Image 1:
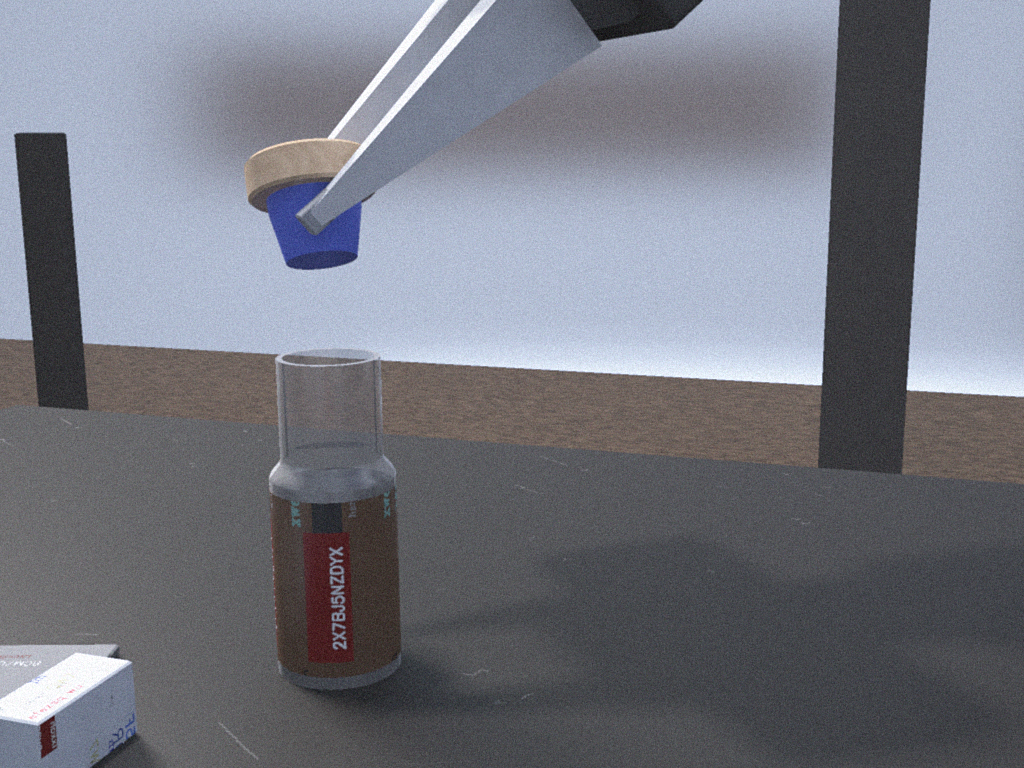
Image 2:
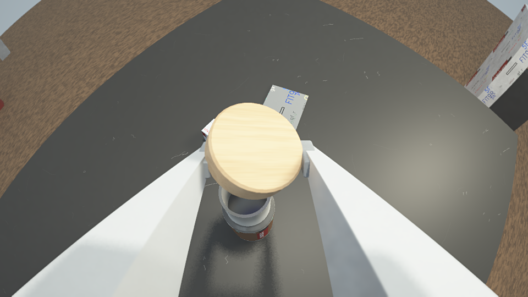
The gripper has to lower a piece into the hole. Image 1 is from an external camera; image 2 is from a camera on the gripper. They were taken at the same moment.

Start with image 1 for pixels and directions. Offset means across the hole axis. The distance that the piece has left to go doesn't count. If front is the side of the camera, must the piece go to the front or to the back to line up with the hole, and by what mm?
To the back, 2 mm.
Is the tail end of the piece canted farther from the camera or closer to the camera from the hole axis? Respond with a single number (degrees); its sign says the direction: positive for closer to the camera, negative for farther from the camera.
-20
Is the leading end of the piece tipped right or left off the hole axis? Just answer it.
right
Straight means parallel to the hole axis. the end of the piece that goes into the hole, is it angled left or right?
right
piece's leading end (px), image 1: (322, 260)
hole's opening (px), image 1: (328, 356)
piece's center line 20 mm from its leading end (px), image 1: (313, 197)
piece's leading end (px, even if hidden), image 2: (237, 171)
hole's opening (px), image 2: (244, 191)
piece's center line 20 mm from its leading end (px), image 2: (249, 155)
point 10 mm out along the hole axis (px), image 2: (243, 186)
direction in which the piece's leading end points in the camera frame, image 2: [-0.35, 0.43, 0.83]
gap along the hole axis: 30 mm
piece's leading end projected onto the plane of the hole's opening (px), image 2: (242, 189)
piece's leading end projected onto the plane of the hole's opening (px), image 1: (325, 357)
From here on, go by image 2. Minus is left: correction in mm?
1 mm
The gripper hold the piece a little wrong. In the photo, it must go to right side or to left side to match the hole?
Right side
